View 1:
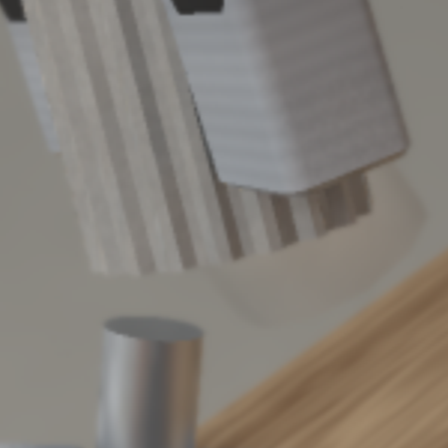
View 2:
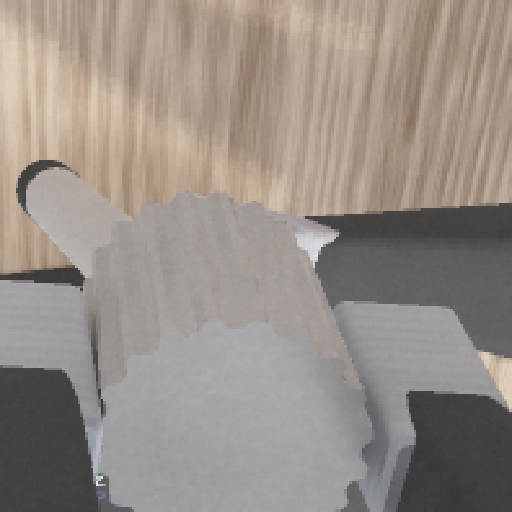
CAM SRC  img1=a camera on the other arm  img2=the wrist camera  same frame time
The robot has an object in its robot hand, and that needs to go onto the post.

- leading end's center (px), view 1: (228, 236)
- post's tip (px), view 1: (153, 328)
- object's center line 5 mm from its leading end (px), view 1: (211, 166)
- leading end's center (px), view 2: (198, 294)
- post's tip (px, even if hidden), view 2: (243, 373)
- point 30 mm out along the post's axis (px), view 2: (391, 510)
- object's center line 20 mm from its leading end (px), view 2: (229, 433)
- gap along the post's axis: 4.7 mm
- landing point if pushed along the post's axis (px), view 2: (182, 281)
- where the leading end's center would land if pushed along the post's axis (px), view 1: (223, 303)
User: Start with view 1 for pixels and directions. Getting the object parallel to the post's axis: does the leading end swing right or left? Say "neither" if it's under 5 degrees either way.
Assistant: left
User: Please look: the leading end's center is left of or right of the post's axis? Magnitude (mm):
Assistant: right, 4.4 mm
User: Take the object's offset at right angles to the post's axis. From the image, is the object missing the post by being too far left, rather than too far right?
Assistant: No
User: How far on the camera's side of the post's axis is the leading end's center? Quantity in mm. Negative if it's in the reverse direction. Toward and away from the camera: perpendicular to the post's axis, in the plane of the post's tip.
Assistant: -9.0
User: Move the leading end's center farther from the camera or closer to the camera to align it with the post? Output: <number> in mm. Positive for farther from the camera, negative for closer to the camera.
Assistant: -9.0
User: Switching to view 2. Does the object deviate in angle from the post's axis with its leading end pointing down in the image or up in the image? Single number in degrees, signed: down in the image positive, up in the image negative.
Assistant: -15
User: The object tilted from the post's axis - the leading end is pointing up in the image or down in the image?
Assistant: up
